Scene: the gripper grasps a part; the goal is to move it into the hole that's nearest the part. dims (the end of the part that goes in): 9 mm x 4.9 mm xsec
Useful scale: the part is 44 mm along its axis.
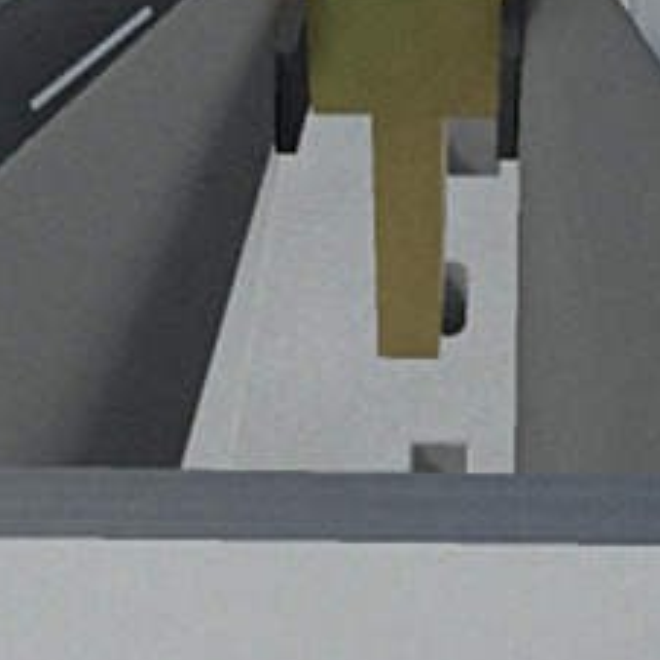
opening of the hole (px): [438, 488]
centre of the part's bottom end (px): [412, 311]
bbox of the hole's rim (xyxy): [406, 442, 468, 536]
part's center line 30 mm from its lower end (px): [411, 59]
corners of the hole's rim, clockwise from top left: [413, 442], [468, 442], [463, 536], [406, 535]
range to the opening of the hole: 17.1 cm
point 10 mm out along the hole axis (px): [439, 423]
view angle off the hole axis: 31.7 degrees
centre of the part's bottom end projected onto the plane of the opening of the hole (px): [412, 510]
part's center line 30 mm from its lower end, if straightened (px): [412, 46]
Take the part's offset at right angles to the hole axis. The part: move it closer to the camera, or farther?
Farther
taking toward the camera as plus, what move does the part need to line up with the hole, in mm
-2 mm
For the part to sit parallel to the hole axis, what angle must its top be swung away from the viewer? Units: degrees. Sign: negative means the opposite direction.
2.3
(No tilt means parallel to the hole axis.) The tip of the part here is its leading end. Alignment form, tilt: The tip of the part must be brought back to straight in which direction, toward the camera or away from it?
The tip must be brought back 2.3° toward the camera.
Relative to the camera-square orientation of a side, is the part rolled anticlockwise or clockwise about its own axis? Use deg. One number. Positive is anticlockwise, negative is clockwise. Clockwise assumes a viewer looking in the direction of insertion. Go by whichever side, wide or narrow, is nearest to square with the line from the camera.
-4.4
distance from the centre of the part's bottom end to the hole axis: 3 mm
